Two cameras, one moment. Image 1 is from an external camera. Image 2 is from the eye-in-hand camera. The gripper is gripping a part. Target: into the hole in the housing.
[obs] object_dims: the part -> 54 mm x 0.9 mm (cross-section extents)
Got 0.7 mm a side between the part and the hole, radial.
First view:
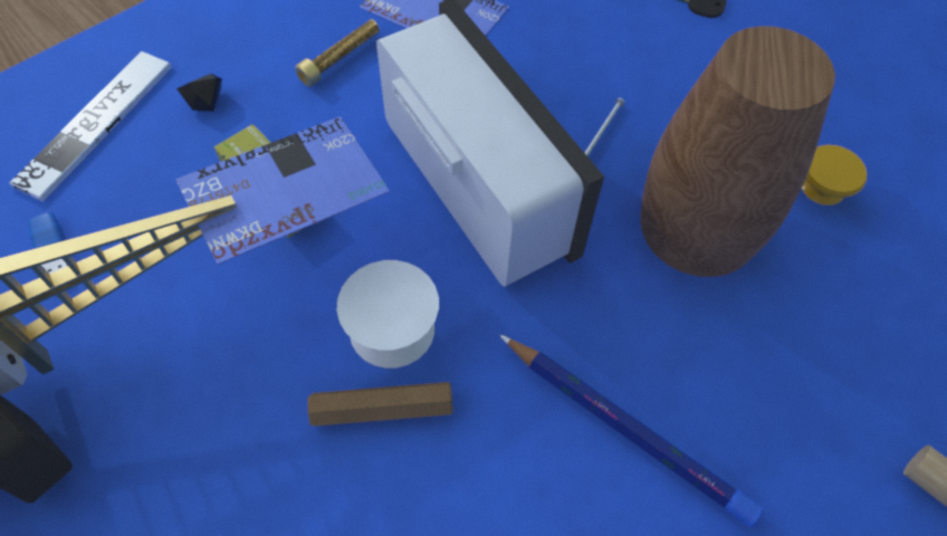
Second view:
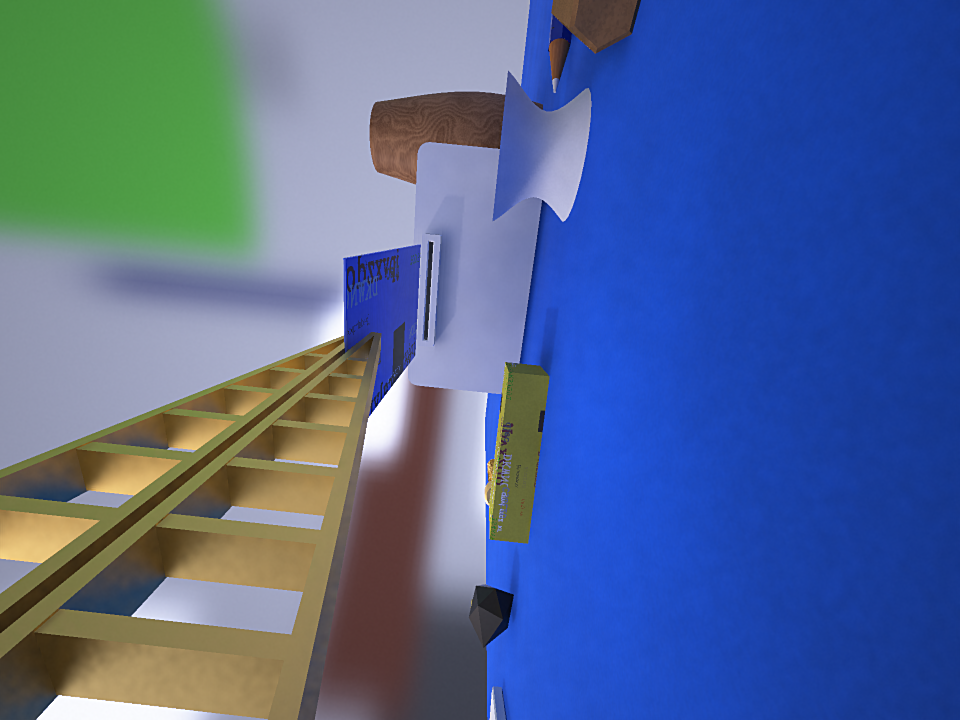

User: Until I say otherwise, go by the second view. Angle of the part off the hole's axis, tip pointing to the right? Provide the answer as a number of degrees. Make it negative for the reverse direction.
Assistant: 3
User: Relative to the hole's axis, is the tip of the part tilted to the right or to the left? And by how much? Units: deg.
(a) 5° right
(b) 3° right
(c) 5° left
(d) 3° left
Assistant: b
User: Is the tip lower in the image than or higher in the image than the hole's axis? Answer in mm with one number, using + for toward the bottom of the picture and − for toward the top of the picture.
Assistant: -1
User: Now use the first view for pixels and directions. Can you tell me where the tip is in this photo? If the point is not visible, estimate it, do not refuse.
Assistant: (364, 152)
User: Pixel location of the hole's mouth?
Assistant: (421, 127)
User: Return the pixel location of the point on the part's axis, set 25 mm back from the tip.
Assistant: (317, 171)
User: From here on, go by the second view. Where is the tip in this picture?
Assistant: (417, 302)
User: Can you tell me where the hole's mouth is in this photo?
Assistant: (428, 292)
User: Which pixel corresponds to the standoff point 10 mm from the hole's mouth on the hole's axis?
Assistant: (425, 295)
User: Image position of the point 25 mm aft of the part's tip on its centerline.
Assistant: (403, 313)
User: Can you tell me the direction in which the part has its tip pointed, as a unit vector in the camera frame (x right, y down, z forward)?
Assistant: [0.09, -0.31, 0.95]
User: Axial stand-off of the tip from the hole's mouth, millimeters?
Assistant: 32 mm
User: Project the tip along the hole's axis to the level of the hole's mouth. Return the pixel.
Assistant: (427, 291)
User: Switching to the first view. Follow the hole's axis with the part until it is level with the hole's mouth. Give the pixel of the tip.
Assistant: (421, 127)
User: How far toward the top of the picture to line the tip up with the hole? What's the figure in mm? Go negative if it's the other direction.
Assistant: 0
